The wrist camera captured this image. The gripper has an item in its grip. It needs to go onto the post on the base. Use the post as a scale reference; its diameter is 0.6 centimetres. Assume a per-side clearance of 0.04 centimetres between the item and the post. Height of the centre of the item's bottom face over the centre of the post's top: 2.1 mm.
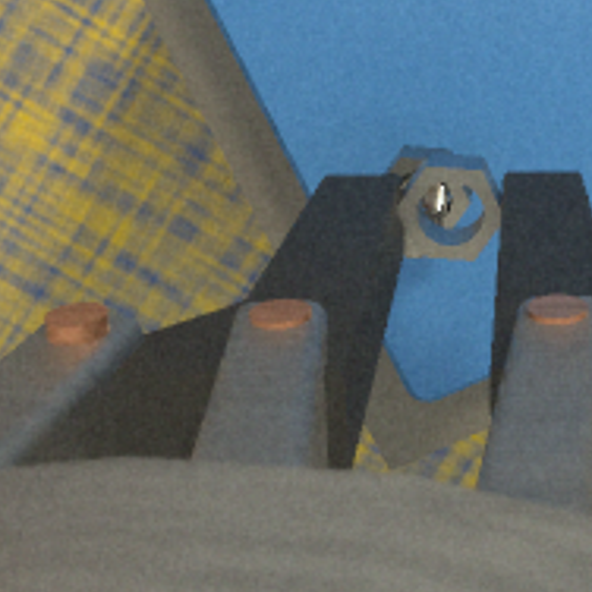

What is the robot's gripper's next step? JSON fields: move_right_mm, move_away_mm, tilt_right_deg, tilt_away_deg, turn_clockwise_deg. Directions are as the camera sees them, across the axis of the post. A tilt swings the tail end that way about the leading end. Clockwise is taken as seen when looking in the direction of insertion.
{"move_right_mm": -3.3, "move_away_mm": 5.4, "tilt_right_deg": 0, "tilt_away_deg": 0, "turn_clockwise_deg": 0}

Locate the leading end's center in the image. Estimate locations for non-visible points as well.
[453, 197]

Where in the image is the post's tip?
[413, 233]

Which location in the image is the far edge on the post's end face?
[408, 258]

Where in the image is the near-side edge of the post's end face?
[418, 207]

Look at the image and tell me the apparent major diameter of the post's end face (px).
55

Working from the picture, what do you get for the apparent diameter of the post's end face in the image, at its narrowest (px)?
51

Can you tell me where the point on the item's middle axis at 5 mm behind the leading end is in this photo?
[450, 213]

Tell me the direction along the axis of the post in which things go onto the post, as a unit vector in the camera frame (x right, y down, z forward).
[-0.01, -0.20, 0.98]

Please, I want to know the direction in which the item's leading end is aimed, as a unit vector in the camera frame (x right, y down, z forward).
[-0.01, -0.20, 0.98]

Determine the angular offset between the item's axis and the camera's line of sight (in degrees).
19

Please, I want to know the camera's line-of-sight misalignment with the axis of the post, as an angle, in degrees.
20

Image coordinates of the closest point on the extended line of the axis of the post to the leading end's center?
[412, 240]

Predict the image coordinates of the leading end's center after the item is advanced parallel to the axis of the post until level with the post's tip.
[454, 191]

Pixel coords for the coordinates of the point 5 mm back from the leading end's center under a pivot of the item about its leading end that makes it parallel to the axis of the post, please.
[450, 213]
